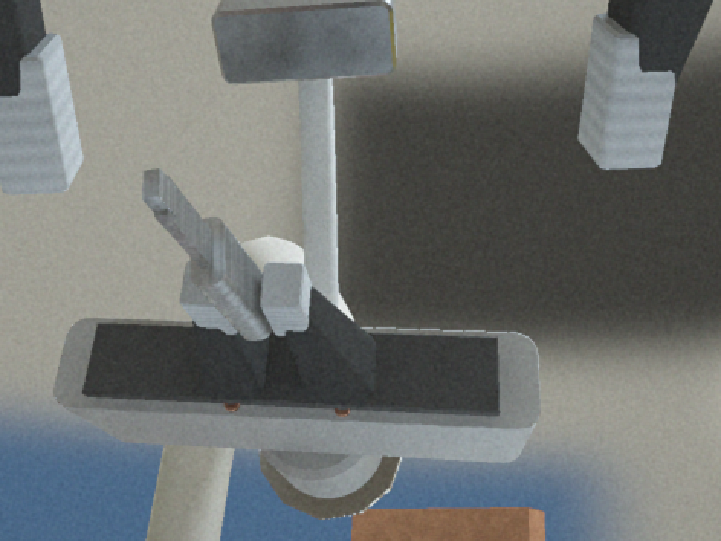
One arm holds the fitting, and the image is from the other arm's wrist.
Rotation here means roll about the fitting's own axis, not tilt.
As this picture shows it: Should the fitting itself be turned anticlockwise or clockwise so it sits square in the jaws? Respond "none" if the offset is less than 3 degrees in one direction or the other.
Clockwise
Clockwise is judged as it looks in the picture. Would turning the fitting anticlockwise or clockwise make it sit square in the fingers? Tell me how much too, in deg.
Clockwise, 8 degrees
